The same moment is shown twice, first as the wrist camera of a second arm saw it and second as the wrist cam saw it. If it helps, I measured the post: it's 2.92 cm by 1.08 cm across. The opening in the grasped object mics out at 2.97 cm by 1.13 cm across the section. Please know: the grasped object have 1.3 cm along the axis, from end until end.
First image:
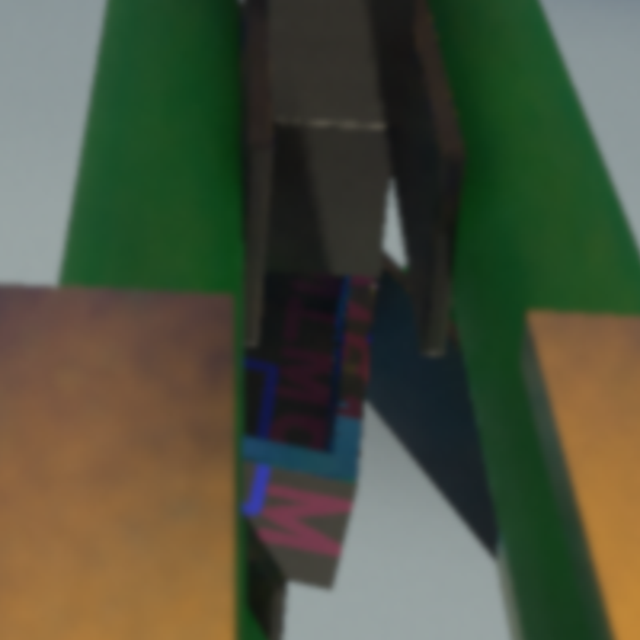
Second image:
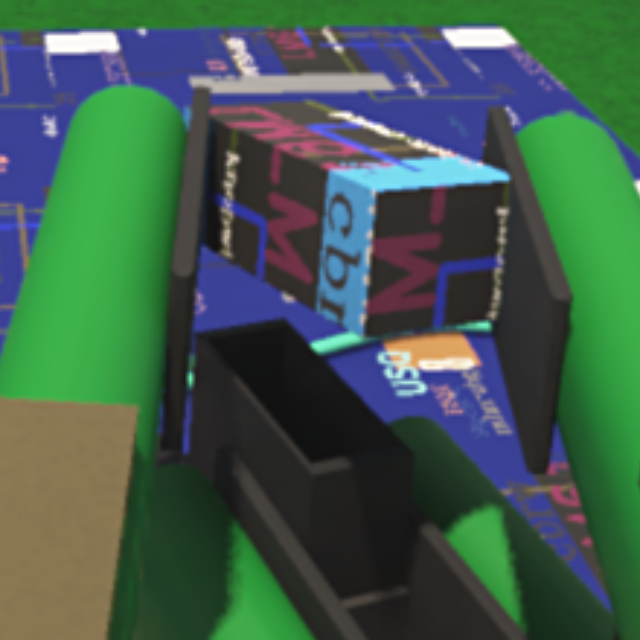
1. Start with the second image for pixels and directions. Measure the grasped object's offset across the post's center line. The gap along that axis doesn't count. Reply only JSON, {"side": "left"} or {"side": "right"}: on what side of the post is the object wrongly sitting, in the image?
{"side": "right"}

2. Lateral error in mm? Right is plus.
2.4 mm

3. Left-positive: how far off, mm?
-2.4 mm

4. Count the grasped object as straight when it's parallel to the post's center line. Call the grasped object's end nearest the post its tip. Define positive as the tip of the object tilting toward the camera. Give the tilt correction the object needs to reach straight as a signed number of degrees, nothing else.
-9

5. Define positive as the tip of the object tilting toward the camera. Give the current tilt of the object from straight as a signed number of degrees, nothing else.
9

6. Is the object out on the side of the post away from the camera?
No

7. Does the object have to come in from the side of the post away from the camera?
No
